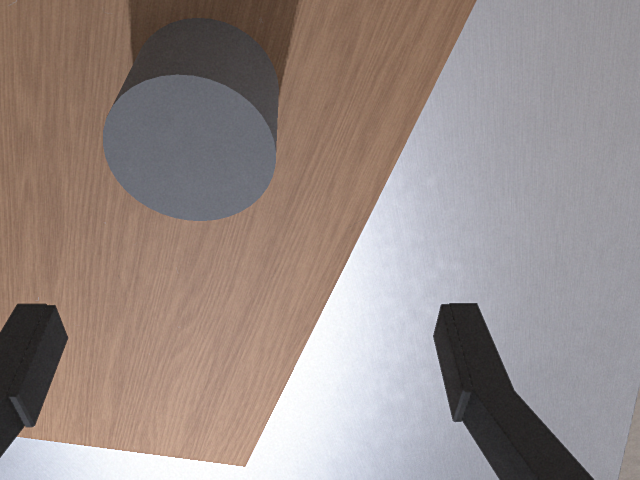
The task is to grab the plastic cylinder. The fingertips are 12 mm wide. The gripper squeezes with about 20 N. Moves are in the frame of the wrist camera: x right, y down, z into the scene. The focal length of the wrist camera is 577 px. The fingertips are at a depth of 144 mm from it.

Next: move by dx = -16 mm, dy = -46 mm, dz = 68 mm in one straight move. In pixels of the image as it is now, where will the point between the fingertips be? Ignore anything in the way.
(229, 168)

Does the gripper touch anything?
No.

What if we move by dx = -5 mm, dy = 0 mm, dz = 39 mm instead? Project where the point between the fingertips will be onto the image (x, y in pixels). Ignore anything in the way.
(252, 303)

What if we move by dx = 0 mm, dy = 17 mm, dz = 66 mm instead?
(273, 341)

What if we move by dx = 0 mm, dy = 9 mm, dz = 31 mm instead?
(264, 335)

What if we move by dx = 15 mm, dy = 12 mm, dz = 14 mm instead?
(312, 355)

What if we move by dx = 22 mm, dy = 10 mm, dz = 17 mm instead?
(336, 347)

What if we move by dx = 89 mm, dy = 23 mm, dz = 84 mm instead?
(501, 347)

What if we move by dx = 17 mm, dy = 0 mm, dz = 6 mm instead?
(319, 317)

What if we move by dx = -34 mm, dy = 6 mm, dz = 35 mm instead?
(155, 323)
